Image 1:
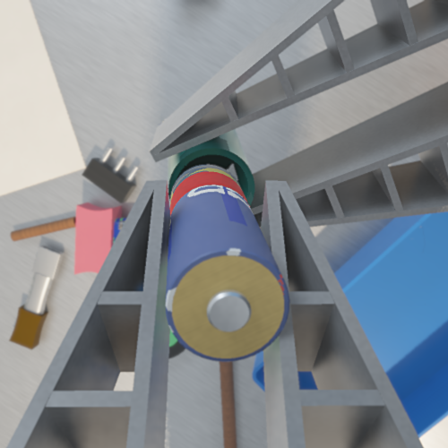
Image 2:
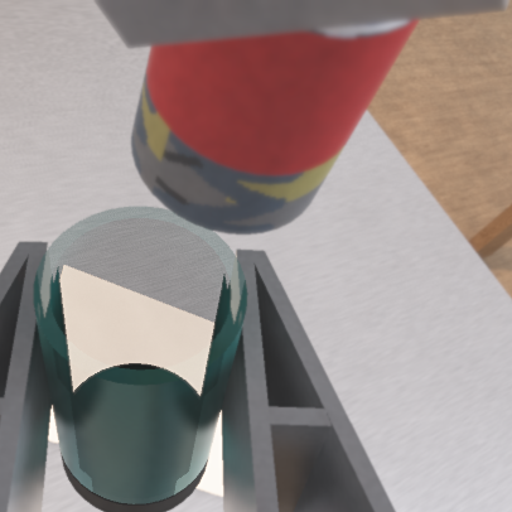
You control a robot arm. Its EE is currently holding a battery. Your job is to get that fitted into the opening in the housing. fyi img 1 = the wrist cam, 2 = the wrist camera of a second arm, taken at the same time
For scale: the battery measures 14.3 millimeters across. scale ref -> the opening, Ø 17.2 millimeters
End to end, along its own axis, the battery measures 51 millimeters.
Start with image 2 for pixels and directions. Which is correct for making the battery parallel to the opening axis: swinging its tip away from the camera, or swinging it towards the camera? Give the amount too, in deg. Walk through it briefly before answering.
If it were straight, the battery would be seen about 44° from end-on
It's seen about 42° from end-on
Its tail end leans 44 - 42 = 2° towards the camera, so its tip points away from the camera
Answer: towards, 2°
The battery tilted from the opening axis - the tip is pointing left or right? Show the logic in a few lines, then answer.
Tip at [225, 156]
10 mm back along its center line: [266, 53]
If it were straight, that would be at [243, 44]
The difference has a component of 23.5 px right
At about 15.95 px/mm, that's 23.5 / 15.95 = 1.5 mm
Its tail end leans asin(1.5 / 10) = 9° that way, so its tip points left
Answer: left
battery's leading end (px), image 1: [206, 199]
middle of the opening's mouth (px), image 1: [211, 189]
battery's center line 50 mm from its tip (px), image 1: [228, 308]
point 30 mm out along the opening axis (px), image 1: [223, 251]
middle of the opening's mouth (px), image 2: [140, 289]
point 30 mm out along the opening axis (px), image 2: [150, 16]
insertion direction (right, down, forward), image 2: [-0.04, 0.50, 0.87]
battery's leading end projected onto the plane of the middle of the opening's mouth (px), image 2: [203, 294]
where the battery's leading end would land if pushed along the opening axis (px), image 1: [201, 167]
